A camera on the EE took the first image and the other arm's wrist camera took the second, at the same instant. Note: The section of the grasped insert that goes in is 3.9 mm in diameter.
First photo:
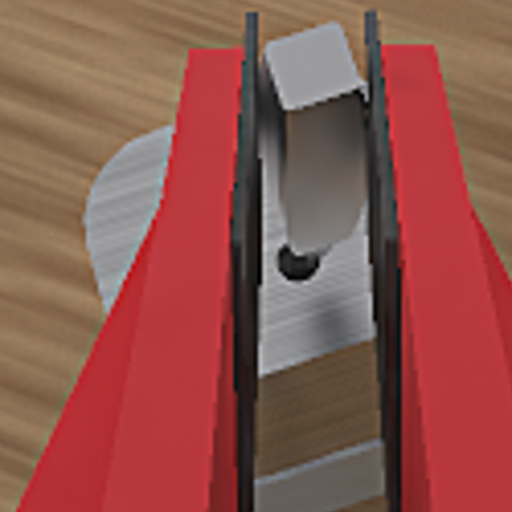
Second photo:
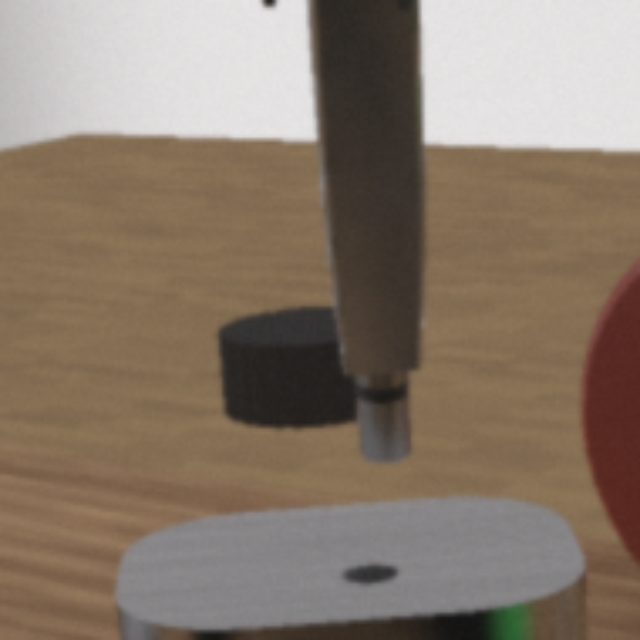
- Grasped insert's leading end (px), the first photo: (315, 237)
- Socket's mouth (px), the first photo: (298, 260)
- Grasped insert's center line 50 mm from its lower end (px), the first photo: (312, 104)
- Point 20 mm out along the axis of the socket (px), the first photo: (281, 180)
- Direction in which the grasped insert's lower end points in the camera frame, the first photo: [0.00, 0.41, 0.91]
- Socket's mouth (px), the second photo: (370, 574)
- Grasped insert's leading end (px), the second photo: (385, 452)
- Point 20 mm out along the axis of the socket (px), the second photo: (352, 317)
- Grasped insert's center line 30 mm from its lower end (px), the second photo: (365, 58)
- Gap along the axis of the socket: 10 mm
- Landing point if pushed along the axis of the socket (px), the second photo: (394, 582)
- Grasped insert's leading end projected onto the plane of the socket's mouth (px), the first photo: (322, 276)

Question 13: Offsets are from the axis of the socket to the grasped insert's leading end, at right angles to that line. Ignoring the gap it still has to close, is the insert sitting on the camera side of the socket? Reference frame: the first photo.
Yes

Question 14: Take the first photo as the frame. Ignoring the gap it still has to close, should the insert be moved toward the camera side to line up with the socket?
No

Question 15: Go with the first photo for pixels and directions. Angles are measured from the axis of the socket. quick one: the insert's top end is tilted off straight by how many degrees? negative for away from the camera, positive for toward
+11°

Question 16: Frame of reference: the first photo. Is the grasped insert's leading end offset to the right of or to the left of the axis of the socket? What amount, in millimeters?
Right, 2 mm

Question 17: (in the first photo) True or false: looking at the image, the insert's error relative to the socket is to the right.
True

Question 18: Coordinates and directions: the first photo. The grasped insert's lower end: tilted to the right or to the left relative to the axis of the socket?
Left

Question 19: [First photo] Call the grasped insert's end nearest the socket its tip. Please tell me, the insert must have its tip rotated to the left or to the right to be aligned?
To the right.
